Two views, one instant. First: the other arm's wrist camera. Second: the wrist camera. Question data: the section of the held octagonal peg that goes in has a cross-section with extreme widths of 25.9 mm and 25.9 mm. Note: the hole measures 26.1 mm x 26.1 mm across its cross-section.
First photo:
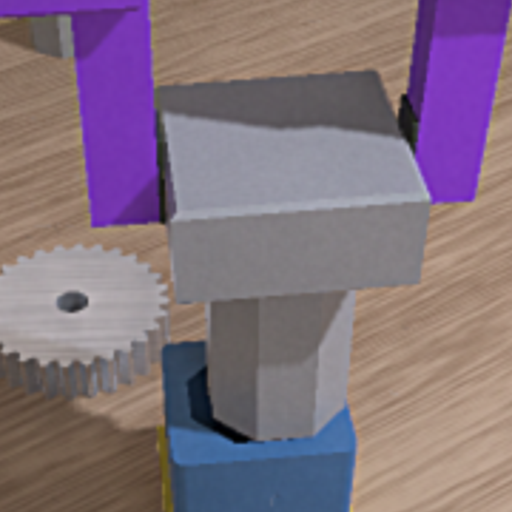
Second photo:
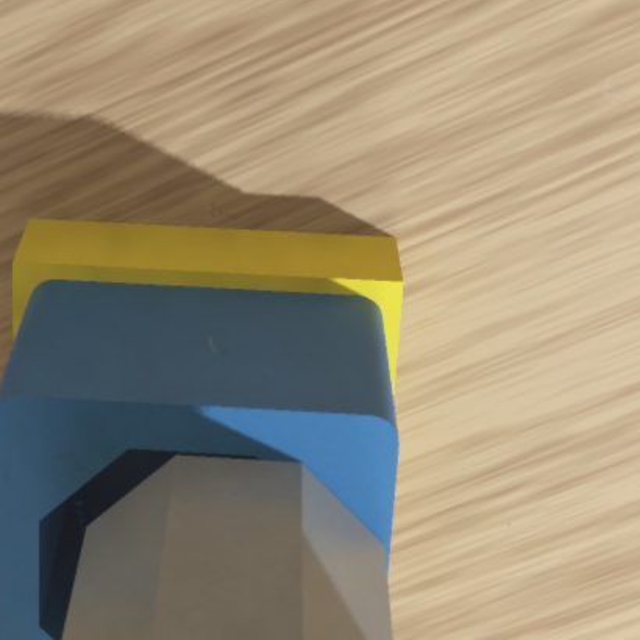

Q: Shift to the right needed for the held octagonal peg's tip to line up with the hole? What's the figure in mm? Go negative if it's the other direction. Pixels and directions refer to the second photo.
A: -4.1
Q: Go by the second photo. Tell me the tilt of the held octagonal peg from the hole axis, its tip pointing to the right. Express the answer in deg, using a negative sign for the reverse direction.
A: 0
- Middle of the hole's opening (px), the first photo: [254, 394]
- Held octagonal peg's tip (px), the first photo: [275, 392]
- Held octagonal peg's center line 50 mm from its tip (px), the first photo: [282, 168]
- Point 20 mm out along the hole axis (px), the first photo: [256, 314]
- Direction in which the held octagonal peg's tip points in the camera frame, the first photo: [0.03, 0.67, 0.74]
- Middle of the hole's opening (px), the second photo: [186, 583]
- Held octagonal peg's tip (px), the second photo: [232, 588]
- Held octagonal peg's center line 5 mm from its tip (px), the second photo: [230, 622]
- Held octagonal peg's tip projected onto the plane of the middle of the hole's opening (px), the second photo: [232, 587]
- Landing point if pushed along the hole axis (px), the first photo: [275, 393]
